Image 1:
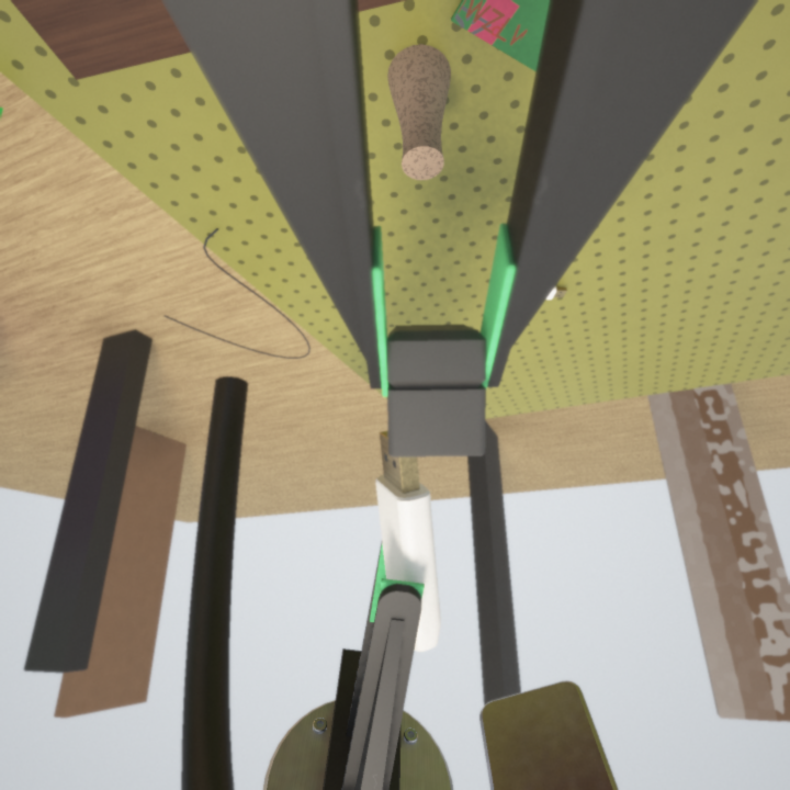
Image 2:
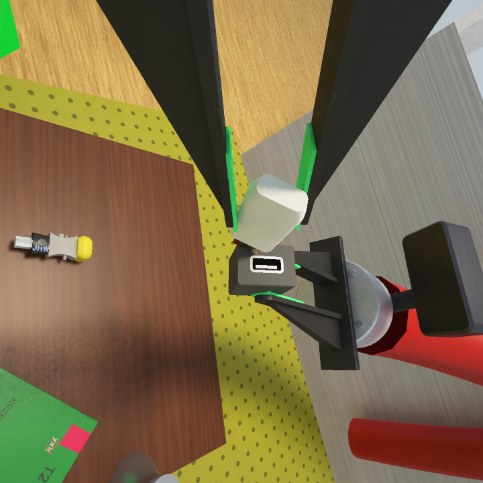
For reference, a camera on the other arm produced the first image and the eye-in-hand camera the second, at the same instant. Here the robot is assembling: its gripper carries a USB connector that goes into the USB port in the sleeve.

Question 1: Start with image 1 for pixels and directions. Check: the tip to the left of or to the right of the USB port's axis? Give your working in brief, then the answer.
Tip at [396, 435], USB port at [433, 438]
Gap along the axis ≈ 1.7 mm
Pushed straight in, it lands at [396, 429]
Its miss has a component of 36.5 px left
Scale that way ≈ 4.44 px/mm
Offset = 36.5 / 4.44 = 8.2 mm
=> Left
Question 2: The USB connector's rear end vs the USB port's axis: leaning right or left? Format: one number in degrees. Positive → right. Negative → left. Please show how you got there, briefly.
Tip at [396, 435]
30 mm back along its center line: [408, 552]
If it were straight, that would be at [398, 554]
The difference has a component of 9.4 px right
At about 4.07 px/mm, that's 9.4 / 4.07 = 2.3 mm
Its rear end leans asin(2.3 / 30) = 4° that way, so its tip points left
=> +4
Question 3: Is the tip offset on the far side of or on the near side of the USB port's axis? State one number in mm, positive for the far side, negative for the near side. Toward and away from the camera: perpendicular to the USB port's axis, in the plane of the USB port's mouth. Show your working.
Image 1: tip at [396, 435], USB port at [433, 438]
Image 2: tip at [246, 244], USB port at [266, 264]
Let g be the gap along the axis, d the offset away from image 1's camera, and s the offset to the right in image 1
s ≈ -8.2 mm
In image 1 it looks -0.7 mm out along the axis: 0.96 g - 0.27 d - 0.01 s = -0.7
In image 2 it looks -12.2 mm across the axis (right is positive): -0.71 d + 0.71 s = -12.2
Solving: g = 1.7 mm, d = 9.0 mm
=> +9.0
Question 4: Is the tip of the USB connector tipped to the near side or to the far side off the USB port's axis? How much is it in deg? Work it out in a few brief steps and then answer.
Tip at [396, 435]
30 mm back along its center line: [408, 552]
If it were straight, that would be at [398, 554]
The difference has a component of 1.8 px to the far side
At about 1.98 px/mm, that's 1.8 / 1.98 = 0.9 mm
Its rear end leans asin(0.9 / 30) = 2° that way, so its tip points to the near side
=> Near side, 2°
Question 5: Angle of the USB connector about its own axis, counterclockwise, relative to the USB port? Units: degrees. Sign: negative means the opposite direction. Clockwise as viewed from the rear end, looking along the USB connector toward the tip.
-23
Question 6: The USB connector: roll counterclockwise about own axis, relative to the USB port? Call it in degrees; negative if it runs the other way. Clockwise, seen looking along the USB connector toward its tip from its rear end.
-23
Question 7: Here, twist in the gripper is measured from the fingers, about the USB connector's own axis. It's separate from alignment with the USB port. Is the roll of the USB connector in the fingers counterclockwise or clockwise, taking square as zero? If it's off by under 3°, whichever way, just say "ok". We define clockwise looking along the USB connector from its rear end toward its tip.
Clockwise
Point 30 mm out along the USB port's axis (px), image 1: [433, 567]
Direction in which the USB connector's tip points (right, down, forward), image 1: [-0.10, -0.97, -0.20]
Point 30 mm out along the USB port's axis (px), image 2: [290, 239]
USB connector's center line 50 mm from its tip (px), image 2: [280, 196]
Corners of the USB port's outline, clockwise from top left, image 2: [252, 257], [280, 259], [281, 270], [252, 269]
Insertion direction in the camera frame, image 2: [-0.20, 0.35, 0.91]
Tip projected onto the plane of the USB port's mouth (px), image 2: [245, 245]
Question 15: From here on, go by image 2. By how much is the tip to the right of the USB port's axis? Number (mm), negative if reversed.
-9.2
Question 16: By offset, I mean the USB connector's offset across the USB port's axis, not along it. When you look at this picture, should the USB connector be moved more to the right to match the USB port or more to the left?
right
